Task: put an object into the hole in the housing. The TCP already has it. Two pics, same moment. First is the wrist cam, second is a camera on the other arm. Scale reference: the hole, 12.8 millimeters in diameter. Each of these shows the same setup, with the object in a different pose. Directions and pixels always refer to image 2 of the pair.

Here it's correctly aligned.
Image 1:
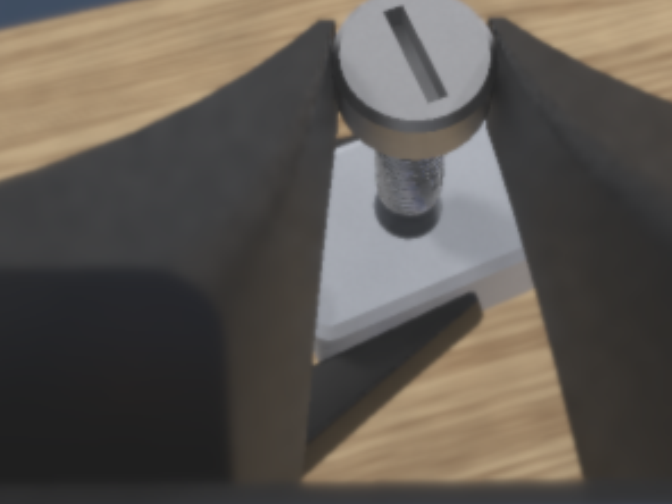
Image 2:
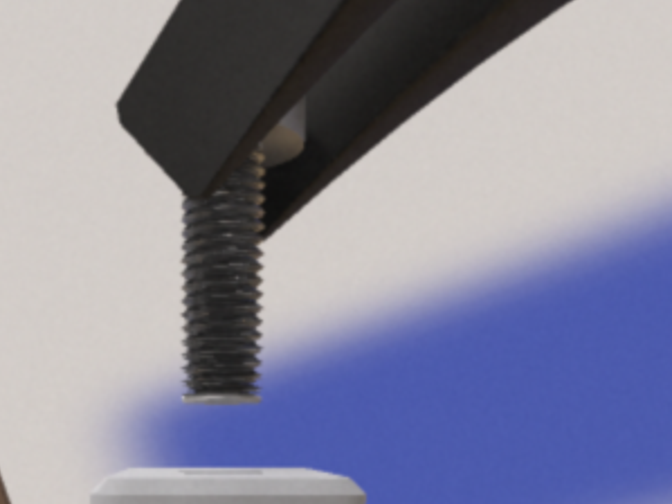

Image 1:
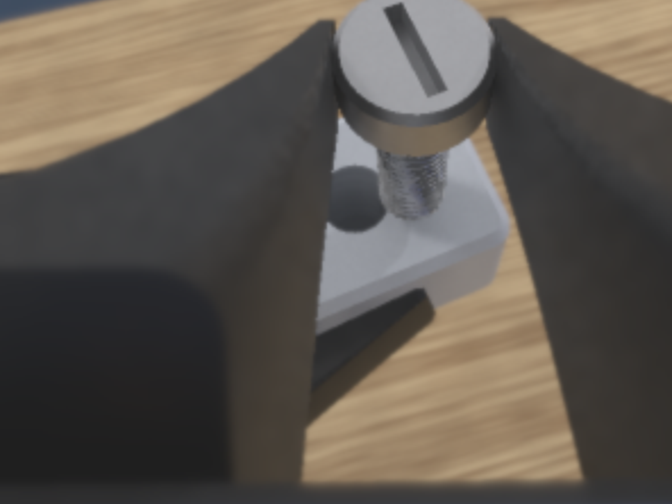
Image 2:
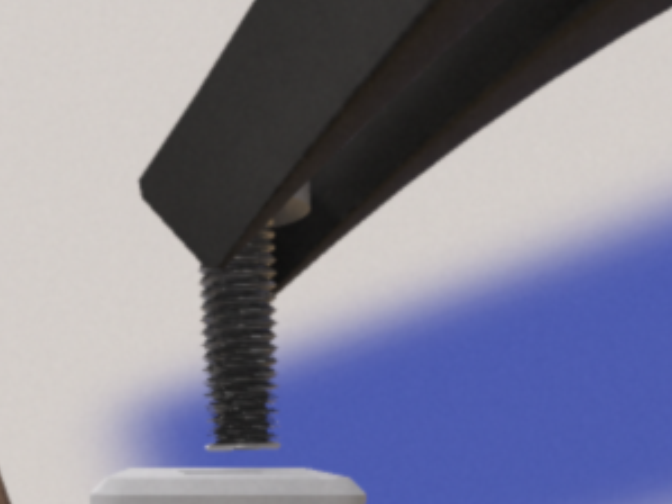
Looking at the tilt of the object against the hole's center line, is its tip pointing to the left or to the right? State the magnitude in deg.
2° right
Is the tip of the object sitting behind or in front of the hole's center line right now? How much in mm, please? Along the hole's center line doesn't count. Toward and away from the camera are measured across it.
10 mm behind
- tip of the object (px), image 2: (243, 449)

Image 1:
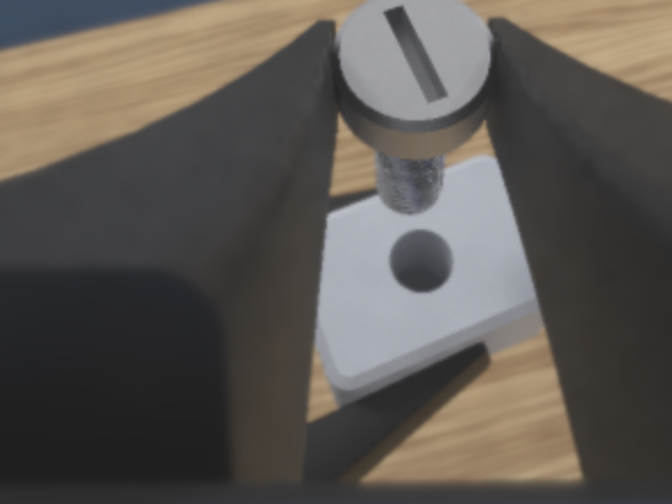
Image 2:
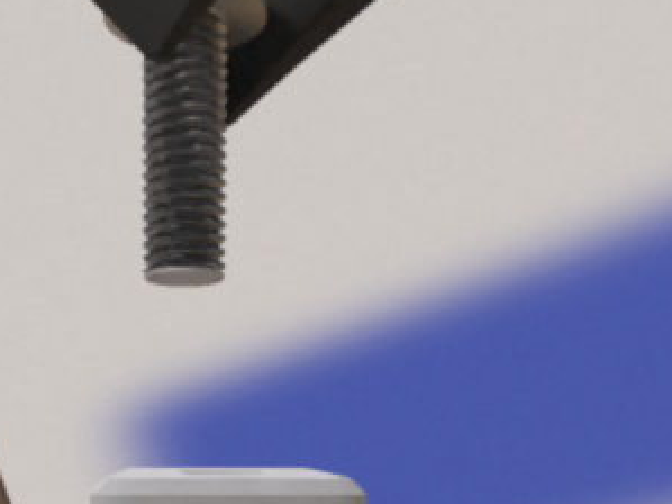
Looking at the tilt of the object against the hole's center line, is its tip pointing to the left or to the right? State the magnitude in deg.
0°
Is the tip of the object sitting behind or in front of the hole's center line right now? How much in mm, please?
1 mm in front
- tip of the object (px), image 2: (184, 280)

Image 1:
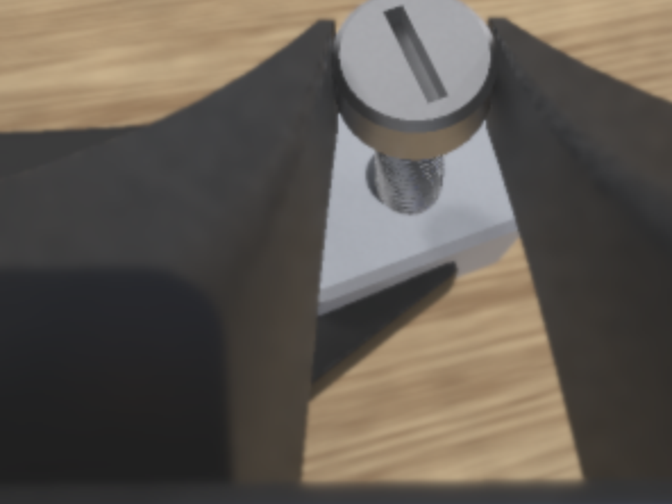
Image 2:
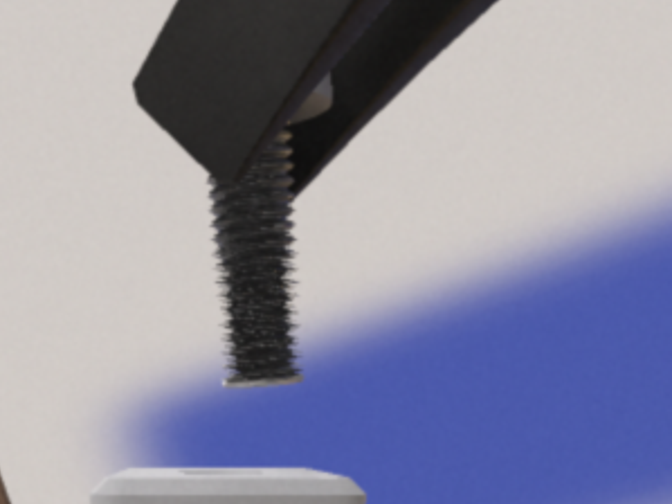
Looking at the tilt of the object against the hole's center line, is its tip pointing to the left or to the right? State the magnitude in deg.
4° right
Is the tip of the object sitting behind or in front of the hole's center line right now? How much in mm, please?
2 mm in front
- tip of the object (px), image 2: (263, 383)

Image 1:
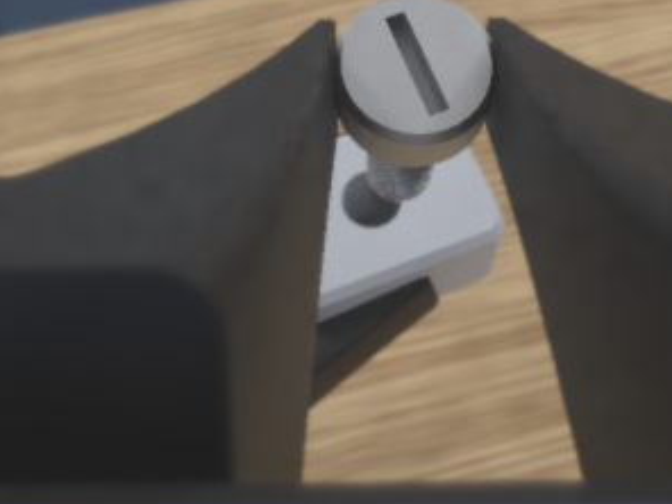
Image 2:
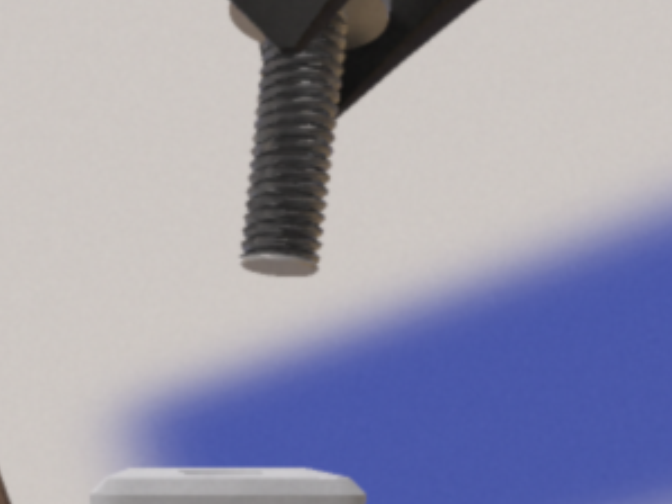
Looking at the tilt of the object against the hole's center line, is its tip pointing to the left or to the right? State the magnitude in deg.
6° left
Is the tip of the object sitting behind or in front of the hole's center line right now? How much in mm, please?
3 mm behind
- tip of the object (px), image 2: (278, 268)
